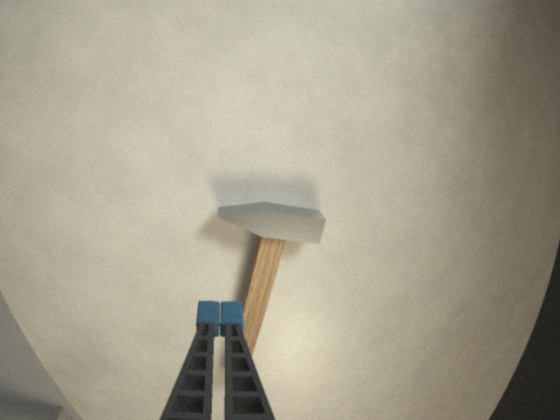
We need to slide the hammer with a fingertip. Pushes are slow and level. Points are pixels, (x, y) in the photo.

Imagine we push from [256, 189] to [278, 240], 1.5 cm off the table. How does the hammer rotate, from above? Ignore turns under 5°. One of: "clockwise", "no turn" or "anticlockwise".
no turn
